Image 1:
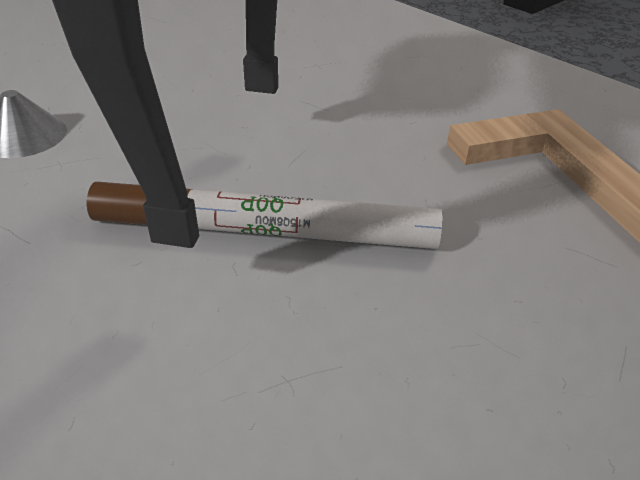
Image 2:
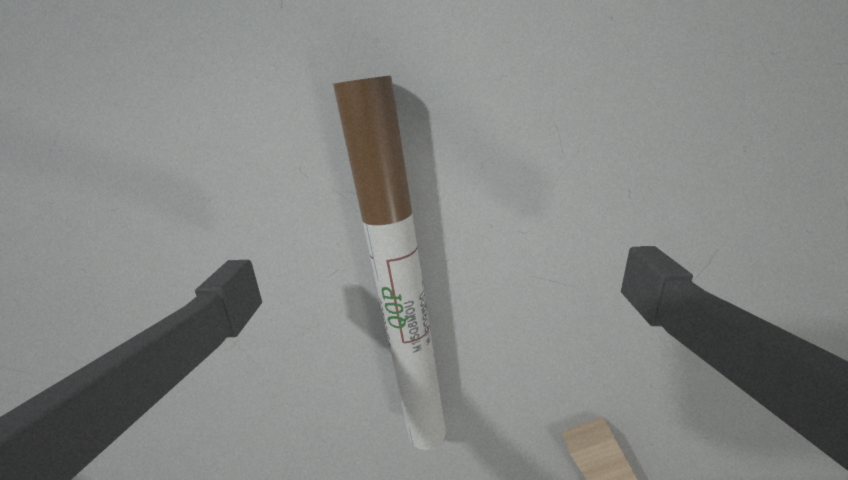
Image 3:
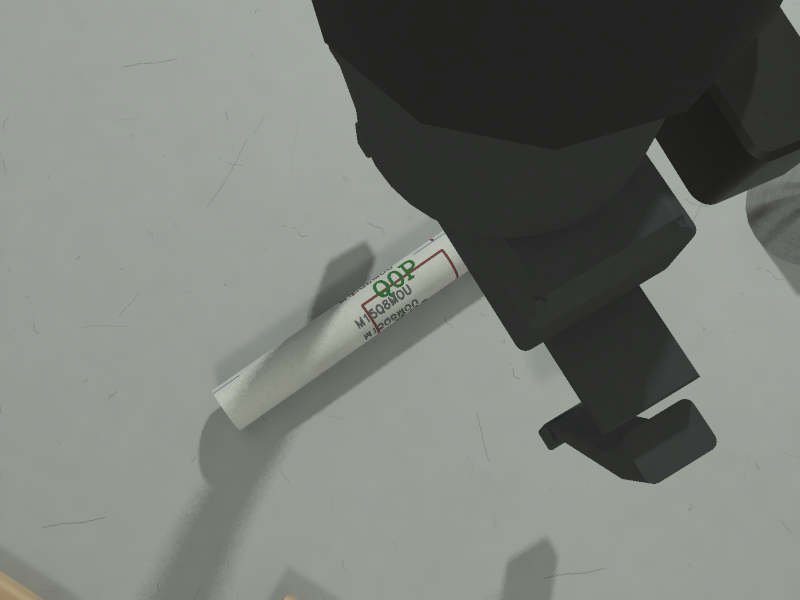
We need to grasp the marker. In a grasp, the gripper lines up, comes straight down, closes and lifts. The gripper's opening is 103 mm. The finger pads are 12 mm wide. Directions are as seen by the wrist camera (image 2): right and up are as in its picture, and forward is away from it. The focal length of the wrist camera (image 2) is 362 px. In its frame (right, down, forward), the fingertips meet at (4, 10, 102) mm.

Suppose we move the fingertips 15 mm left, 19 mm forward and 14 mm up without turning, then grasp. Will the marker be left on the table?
No

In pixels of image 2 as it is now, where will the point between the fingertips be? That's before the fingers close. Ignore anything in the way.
(391, 229)

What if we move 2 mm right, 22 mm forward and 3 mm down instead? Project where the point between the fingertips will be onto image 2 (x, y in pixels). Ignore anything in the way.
(440, 277)
